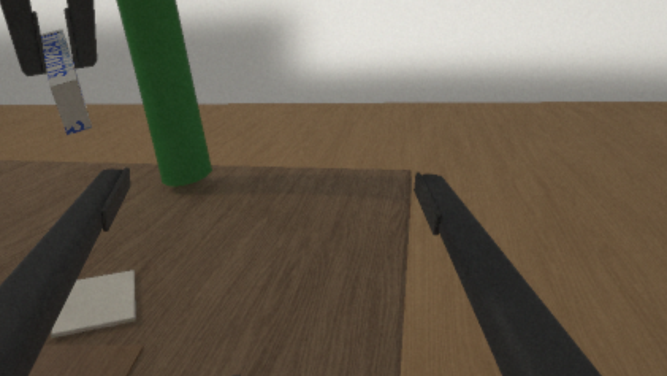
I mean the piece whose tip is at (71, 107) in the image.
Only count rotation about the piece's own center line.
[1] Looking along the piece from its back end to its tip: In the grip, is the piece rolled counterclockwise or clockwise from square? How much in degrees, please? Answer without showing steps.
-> clockwise, 7 degrees

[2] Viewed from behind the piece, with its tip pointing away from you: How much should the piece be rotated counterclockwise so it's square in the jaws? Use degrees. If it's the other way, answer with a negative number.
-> 7

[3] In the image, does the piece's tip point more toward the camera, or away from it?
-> toward

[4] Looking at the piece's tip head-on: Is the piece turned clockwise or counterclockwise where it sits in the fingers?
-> counterclockwise
